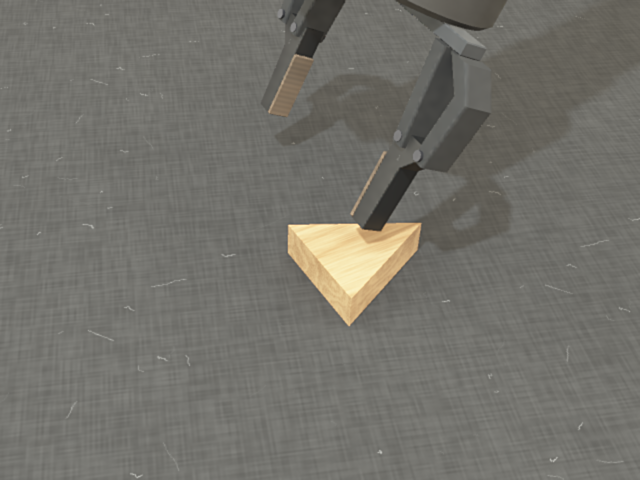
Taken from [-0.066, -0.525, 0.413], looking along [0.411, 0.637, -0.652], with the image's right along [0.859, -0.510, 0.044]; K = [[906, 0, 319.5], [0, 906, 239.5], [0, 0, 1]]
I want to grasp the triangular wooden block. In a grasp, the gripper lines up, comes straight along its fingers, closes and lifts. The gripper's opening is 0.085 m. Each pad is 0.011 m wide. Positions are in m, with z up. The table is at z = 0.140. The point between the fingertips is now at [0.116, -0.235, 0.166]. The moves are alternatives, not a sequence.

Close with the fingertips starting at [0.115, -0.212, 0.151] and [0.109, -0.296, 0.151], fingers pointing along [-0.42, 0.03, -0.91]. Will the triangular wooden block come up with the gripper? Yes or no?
No

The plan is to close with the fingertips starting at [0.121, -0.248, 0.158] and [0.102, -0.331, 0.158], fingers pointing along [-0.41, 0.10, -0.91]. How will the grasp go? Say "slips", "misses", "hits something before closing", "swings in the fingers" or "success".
slips

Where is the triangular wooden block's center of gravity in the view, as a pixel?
[352, 261]

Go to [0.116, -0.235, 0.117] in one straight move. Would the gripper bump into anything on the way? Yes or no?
Yes
